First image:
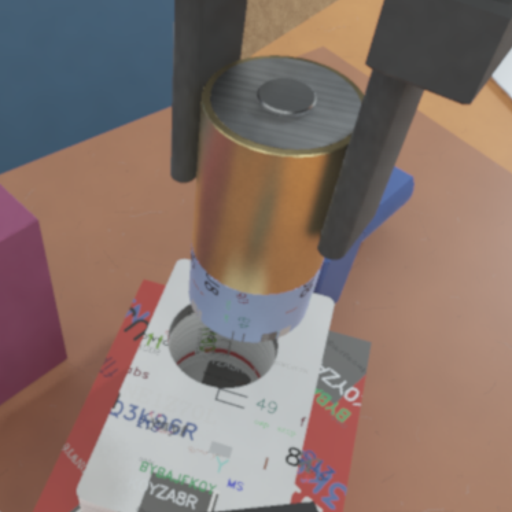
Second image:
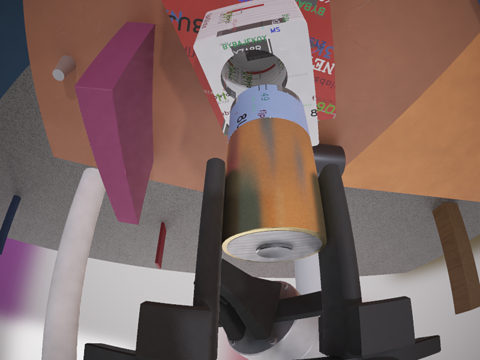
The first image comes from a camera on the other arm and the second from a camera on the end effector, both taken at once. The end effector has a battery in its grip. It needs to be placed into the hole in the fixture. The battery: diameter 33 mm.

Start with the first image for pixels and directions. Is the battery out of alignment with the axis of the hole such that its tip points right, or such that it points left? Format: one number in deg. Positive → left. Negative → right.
0
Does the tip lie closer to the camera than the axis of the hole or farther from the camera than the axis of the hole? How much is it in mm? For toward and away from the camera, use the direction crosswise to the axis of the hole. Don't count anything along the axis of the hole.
Closer, 2.2 mm
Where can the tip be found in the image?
(248, 293)
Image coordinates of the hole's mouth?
(222, 339)
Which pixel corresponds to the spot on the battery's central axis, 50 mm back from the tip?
(276, 145)
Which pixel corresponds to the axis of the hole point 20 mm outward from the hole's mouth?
(229, 301)
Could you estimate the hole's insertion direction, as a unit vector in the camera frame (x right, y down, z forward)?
[-0.03, 0.60, 0.80]
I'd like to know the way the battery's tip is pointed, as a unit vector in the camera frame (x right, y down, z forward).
[-0.03, 0.60, 0.80]
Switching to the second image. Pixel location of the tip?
(267, 114)
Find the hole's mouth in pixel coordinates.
(254, 78)
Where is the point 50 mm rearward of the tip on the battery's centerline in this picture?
(273, 217)
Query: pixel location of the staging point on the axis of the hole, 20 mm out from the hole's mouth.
(254, 102)
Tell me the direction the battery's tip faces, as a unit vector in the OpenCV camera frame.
[0.02, -0.83, 0.56]
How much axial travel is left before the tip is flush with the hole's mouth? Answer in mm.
27.7 mm
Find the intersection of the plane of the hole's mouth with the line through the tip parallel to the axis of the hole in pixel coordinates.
(264, 79)
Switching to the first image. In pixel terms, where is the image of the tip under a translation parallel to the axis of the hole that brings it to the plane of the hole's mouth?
(237, 348)
